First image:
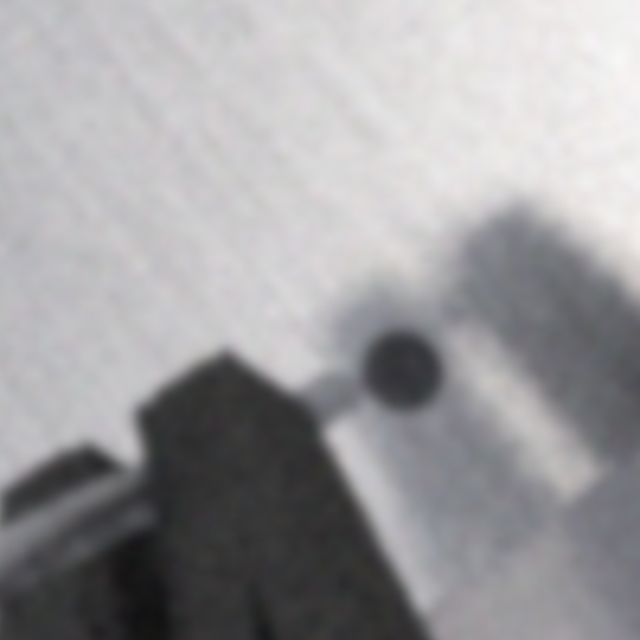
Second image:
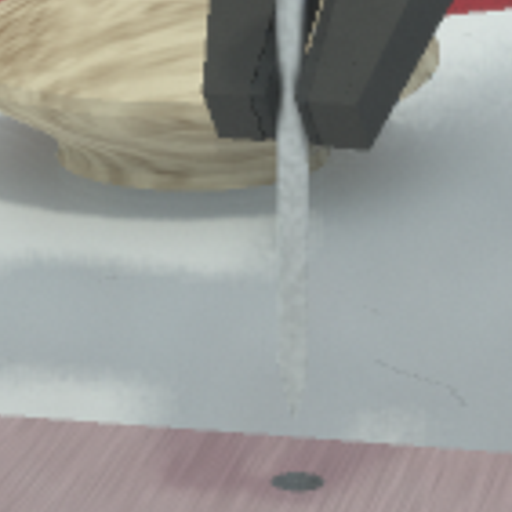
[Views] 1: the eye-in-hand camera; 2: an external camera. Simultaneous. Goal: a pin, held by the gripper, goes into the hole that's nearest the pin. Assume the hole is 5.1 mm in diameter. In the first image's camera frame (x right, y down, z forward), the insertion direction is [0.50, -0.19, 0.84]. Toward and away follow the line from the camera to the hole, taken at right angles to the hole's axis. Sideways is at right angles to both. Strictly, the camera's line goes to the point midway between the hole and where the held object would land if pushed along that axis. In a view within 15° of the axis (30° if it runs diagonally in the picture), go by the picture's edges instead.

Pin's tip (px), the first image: (363, 381)
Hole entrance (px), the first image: (402, 371)
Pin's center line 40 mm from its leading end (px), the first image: (79, 524)
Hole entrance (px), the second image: (297, 481)
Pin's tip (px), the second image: (294, 418)
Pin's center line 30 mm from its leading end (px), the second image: (291, 105)
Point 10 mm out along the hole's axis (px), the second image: (296, 379)
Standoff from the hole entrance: 6 mm
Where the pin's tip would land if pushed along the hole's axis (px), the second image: (294, 483)
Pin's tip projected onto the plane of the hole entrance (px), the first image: (398, 363)
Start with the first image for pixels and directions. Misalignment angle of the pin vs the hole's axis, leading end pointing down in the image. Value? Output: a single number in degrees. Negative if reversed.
0
